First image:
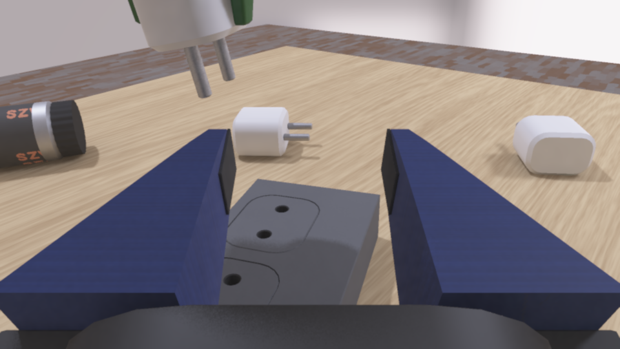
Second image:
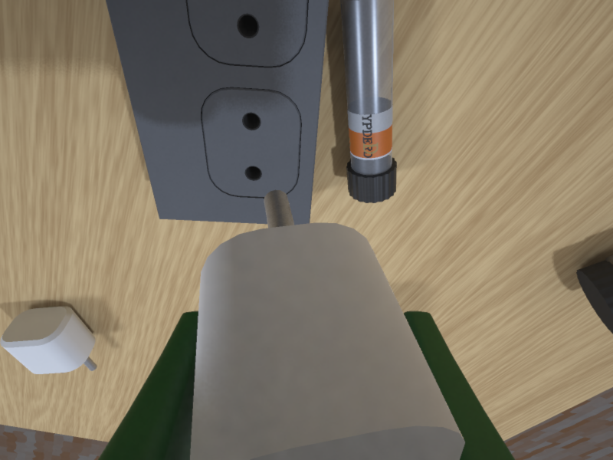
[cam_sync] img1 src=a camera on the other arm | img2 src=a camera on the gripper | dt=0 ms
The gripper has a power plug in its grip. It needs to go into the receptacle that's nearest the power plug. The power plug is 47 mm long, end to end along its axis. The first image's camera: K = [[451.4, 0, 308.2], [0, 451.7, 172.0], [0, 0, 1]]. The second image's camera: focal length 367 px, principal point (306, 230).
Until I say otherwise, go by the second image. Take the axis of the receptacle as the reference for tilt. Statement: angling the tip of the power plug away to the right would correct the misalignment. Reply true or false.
true
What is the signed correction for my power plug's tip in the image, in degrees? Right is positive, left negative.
10°
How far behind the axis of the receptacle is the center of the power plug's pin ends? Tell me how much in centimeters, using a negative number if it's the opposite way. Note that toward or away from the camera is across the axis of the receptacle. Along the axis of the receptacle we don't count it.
-1.18
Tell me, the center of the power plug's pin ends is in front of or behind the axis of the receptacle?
In front
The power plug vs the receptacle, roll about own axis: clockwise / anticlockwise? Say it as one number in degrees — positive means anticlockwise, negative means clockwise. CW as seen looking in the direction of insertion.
3
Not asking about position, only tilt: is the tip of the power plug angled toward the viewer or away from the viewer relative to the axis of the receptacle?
Away
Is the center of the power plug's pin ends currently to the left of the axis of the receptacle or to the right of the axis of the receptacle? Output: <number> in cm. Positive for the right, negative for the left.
1.00
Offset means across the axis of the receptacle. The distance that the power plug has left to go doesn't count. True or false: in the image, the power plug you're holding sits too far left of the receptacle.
False
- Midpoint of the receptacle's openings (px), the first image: (273, 220)
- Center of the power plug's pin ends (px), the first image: (218, 87)
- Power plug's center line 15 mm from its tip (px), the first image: (205, 42)
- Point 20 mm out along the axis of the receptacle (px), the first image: (270, 176)
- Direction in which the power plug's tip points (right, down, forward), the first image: [0.20, 0.89, 0.41]
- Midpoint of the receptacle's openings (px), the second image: (252, 148)
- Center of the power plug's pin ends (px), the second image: (278, 238)
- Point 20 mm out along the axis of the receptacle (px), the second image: (244, 180)
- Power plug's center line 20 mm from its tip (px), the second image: (293, 318)
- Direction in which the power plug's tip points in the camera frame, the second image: [-0.18, -0.62, 0.76]
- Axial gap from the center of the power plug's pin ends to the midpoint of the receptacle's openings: 5.63 cm
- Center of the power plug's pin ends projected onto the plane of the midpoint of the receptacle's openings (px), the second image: (288, 122)
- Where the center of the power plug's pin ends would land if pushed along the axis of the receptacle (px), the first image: (235, 230)
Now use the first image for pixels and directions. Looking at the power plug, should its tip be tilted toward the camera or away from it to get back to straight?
away
